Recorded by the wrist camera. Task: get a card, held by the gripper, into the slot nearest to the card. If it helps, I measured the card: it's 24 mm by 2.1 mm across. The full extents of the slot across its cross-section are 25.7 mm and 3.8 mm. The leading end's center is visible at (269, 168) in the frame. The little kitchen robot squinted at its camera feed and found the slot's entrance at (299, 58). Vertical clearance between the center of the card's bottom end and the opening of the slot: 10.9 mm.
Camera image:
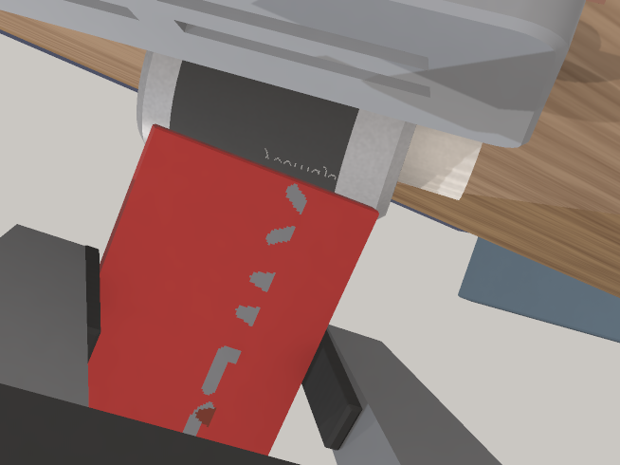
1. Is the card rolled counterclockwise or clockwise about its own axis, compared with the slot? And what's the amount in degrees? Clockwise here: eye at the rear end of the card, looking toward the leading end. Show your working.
Across its leading end, its midline runs from (154, 124) to (376, 209)
Matched to the slot, that would run from (163, 120) to (384, 219)
So it's rolled about 31° clockwise
Answer: 31° clockwise
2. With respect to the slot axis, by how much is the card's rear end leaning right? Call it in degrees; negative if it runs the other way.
-4
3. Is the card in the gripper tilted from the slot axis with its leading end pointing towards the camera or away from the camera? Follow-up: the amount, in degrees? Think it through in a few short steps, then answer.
If it were straight, the card would be seen about 83° from end-on
It's seen about 95° from end-on
Its rear end leans 95 - 83 = 12° away from the camera, so its leading end points towards the camera
Answer: 12° towards
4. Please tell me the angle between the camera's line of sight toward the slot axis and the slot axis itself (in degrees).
76
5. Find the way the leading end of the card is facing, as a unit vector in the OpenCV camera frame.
[0.37, -0.89, -0.25]
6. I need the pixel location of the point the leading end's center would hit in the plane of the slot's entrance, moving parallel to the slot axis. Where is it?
(306, 60)
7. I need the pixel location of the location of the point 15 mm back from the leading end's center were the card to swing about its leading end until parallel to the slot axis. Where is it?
(220, 315)
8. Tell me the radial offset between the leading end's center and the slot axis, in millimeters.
0.7
